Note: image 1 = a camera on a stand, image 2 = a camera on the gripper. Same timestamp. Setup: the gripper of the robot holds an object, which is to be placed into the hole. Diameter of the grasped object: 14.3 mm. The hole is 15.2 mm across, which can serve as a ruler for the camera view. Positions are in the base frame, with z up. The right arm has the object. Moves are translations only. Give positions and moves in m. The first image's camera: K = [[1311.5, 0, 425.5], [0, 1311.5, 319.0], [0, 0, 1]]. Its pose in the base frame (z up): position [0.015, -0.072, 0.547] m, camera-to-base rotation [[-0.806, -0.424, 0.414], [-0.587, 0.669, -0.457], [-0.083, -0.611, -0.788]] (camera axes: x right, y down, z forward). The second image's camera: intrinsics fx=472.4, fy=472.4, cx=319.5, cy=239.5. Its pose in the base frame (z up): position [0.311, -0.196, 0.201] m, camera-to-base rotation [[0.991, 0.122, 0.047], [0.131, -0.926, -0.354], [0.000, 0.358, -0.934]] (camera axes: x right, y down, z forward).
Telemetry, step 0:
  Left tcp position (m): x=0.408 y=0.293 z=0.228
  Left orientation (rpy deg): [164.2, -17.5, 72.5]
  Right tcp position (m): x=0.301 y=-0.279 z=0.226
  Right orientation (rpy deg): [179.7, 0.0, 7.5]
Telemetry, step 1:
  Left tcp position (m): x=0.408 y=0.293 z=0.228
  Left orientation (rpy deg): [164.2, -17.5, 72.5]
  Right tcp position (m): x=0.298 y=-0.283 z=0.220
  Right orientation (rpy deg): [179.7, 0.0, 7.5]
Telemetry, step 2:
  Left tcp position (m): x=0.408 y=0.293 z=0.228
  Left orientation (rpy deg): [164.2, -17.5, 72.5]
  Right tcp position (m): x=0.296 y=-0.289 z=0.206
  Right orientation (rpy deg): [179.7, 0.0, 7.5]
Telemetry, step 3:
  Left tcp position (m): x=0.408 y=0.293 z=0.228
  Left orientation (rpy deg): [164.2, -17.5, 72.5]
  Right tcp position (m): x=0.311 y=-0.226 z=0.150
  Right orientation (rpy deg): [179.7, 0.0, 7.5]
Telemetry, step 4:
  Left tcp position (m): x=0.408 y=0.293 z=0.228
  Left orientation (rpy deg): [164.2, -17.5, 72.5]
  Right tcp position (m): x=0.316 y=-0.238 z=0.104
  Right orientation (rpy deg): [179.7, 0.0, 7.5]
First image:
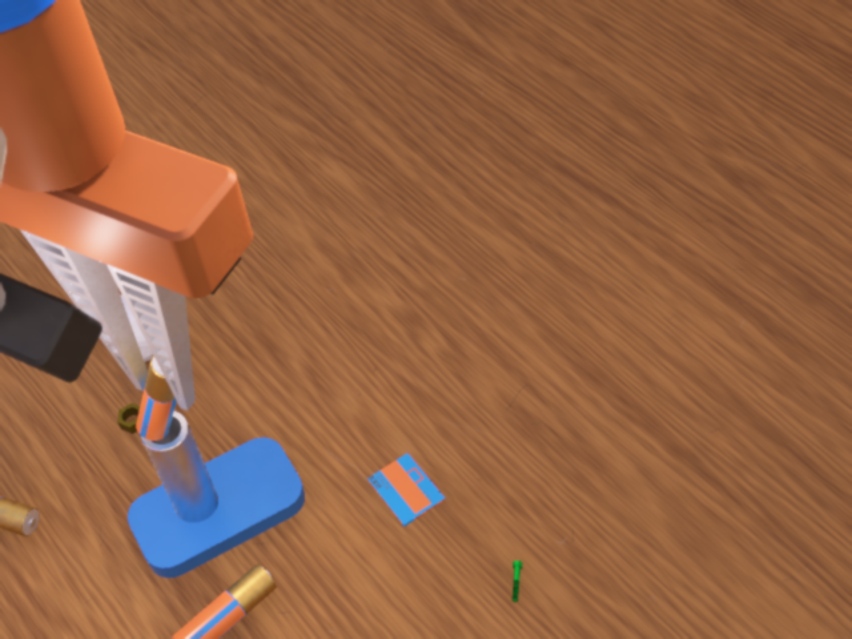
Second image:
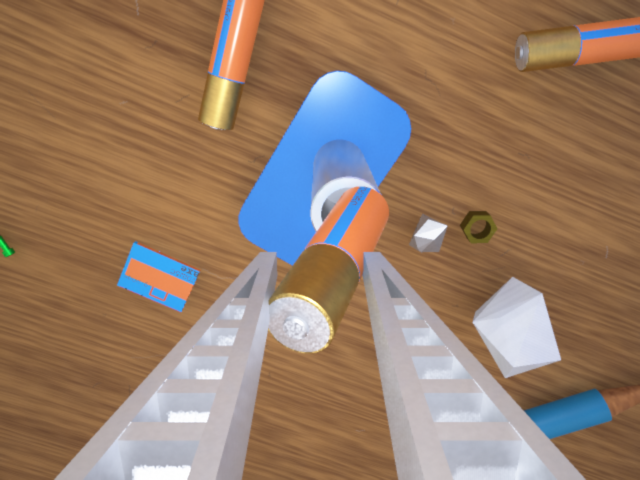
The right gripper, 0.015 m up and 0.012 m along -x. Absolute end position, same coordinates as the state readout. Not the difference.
x=0.304 y=-0.238 z=0.119

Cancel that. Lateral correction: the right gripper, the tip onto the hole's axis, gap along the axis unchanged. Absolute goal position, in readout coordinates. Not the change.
x=0.312 y=-0.240 z=0.104
